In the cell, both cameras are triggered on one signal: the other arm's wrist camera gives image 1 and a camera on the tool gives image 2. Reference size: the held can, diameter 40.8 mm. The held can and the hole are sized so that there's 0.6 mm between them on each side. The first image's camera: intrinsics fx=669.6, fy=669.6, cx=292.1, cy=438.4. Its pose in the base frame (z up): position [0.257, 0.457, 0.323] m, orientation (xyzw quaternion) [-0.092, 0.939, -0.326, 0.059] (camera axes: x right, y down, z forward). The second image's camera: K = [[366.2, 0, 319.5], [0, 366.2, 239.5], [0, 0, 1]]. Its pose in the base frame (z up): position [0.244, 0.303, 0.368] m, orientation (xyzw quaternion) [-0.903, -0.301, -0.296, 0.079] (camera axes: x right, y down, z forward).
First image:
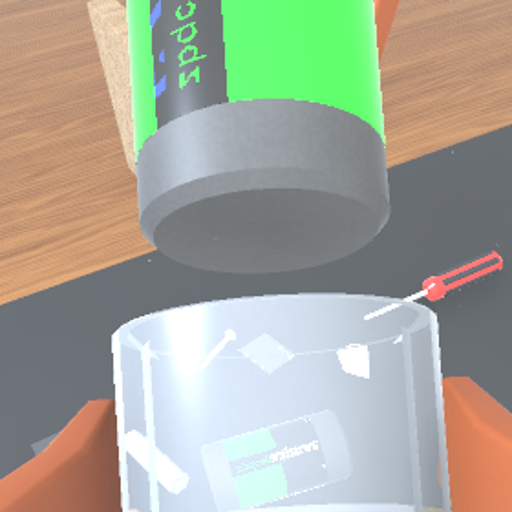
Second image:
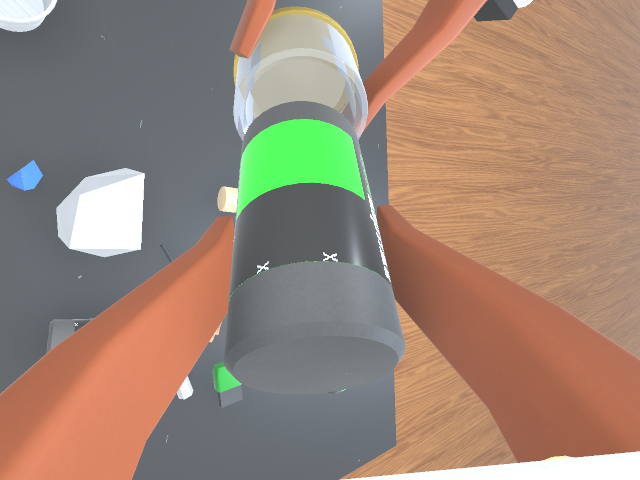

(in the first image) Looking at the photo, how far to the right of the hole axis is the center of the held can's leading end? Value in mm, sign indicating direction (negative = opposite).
-0.4

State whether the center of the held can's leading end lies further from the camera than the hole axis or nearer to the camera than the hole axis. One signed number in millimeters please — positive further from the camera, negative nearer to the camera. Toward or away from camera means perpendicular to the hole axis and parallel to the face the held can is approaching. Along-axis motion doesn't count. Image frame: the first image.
+3.0

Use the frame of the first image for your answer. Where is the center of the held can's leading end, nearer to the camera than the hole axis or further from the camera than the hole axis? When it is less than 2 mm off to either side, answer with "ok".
further

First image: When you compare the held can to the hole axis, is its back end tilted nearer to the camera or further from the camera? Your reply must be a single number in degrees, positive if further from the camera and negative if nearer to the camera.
+2

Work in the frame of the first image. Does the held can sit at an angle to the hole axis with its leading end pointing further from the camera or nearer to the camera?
nearer
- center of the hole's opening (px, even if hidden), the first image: (275, 332)
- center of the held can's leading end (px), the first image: (266, 237)
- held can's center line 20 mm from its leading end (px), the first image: (258, 120)
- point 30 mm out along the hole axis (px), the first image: (263, 147)
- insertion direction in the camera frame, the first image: [0.07, 1.00, -0.03]
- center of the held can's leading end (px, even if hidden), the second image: (300, 150)
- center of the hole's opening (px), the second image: (301, 118)
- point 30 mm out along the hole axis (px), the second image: (308, 169)
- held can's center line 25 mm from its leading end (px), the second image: (304, 201)
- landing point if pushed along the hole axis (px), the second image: (298, 124)
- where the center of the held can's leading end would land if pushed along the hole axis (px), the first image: (273, 336)

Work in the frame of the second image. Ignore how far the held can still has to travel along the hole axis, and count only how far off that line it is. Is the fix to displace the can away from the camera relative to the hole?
No
